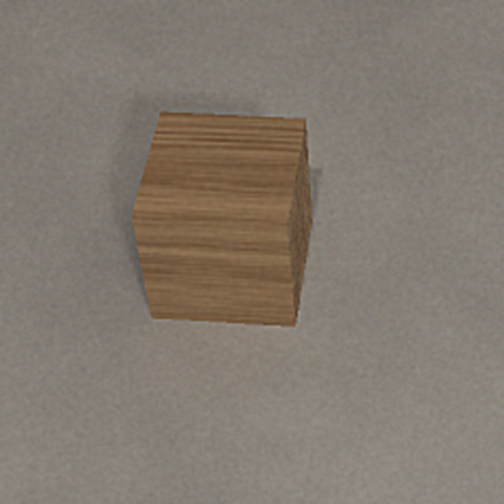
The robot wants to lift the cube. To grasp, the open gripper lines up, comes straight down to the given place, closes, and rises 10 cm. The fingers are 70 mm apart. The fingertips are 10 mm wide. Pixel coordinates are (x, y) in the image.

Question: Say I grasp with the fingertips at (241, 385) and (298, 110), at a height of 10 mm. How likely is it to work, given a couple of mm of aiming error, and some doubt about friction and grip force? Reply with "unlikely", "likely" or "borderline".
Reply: likely
